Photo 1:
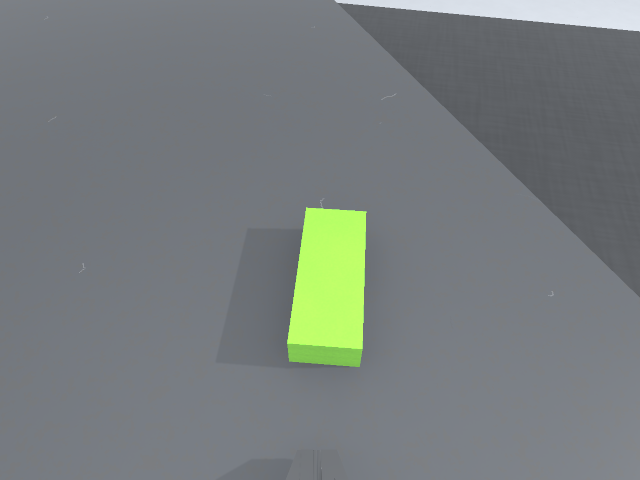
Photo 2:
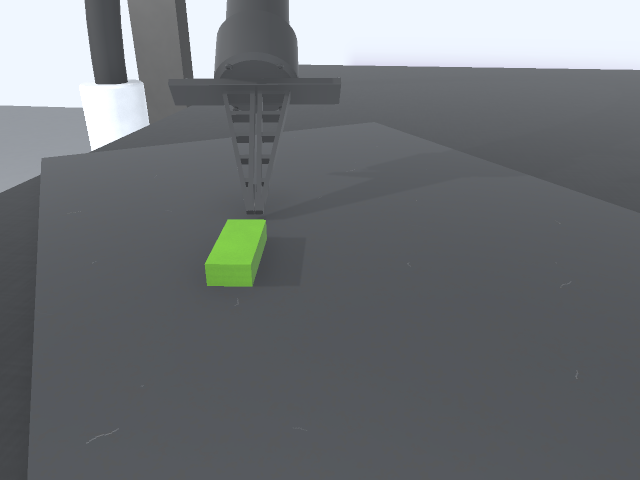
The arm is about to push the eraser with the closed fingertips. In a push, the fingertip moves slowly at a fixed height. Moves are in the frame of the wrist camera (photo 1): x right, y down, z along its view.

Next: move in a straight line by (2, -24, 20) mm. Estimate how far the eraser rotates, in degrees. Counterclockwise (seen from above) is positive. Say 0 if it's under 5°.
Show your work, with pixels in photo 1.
The push goes from (317, 457) to (325, 348).
In photo 1, it goes mostly up.
The center of mass is at (330, 280).
The push's line passes through the center of mass.
Pushing up, through the center of mass, slides it with almost no turn.
Answer: 0
